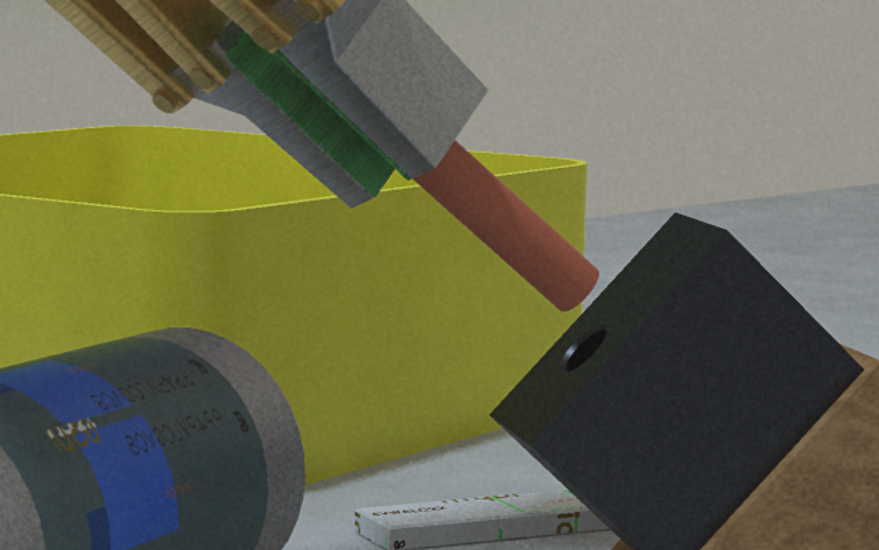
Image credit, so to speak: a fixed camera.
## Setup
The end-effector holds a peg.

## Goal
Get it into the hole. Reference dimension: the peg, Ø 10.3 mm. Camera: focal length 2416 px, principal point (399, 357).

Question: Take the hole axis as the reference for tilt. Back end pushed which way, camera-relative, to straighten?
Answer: Away from the camera.

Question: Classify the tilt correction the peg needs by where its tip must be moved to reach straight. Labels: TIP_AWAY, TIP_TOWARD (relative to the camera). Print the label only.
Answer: TIP_TOWARD

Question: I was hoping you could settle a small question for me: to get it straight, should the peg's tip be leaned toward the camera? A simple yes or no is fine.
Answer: Yes

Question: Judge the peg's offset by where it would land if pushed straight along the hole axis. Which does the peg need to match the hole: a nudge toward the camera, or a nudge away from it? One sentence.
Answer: It needs a nudge away from the camera.

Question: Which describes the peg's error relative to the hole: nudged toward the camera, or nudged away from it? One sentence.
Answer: It's nudged toward the camera.

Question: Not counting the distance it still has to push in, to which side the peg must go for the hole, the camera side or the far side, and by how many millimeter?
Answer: To the far side, 11.3 mm.

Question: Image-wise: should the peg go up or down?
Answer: Down

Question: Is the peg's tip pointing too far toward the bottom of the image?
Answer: No

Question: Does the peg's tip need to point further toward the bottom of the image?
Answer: Yes
